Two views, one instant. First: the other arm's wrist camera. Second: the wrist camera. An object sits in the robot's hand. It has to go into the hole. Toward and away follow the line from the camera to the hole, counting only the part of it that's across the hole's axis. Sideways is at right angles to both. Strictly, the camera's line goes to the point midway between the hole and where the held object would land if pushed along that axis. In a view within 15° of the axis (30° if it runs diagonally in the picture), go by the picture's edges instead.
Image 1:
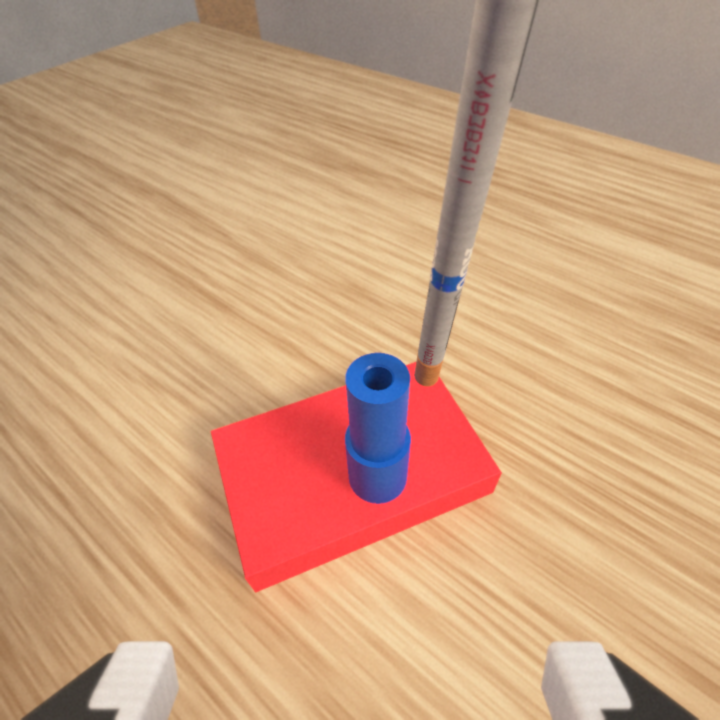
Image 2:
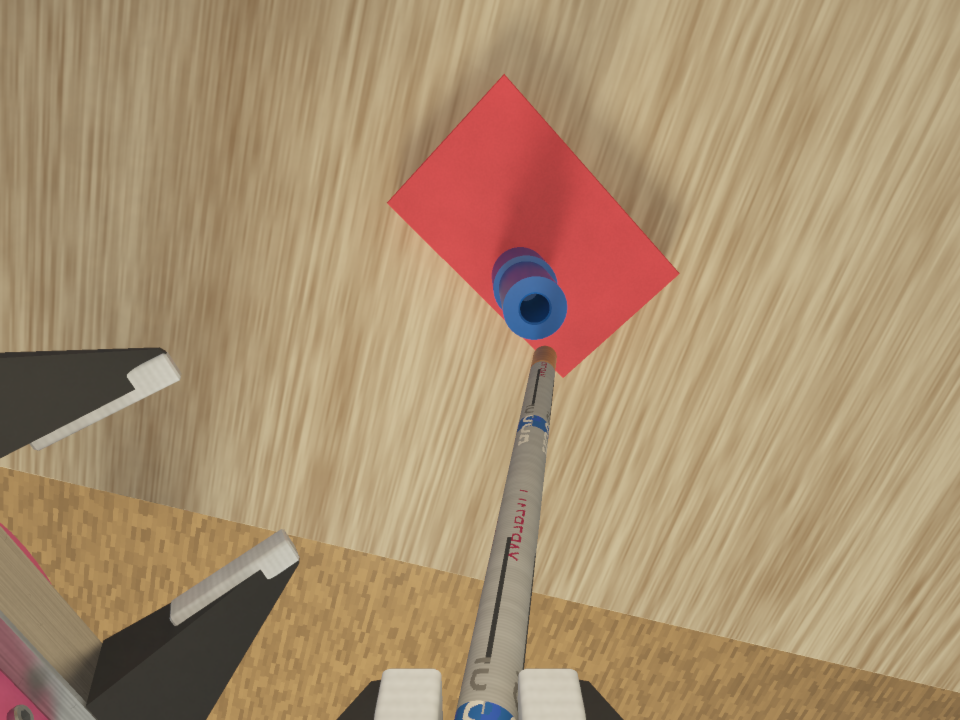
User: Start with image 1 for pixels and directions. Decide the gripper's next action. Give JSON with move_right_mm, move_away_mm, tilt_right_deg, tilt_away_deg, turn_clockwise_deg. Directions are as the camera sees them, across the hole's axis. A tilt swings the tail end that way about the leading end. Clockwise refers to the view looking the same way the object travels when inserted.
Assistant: {"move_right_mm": -14.1, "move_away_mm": 0.9, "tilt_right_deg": -1, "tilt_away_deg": 11, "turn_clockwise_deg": 0}
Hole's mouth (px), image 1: [377, 377]
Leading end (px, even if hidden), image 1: [426, 377]
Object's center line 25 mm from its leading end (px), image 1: [436, 330]
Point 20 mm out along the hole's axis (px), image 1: [377, 330]
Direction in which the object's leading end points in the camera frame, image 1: [0.02, 0.49, 0.87]
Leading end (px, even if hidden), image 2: [545, 355]
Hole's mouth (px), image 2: [535, 308]
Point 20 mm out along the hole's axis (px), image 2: [542, 325]
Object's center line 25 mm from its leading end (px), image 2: [539, 391]
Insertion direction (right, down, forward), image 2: [0.00, -0.31, 0.95]
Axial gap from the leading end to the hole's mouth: 2.7 mm
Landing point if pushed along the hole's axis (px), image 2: [544, 352]
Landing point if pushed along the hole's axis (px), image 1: [425, 382]
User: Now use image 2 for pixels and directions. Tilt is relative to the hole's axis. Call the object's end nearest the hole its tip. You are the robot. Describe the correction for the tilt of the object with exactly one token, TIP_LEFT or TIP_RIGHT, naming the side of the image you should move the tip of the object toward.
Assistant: TIP_LEFT
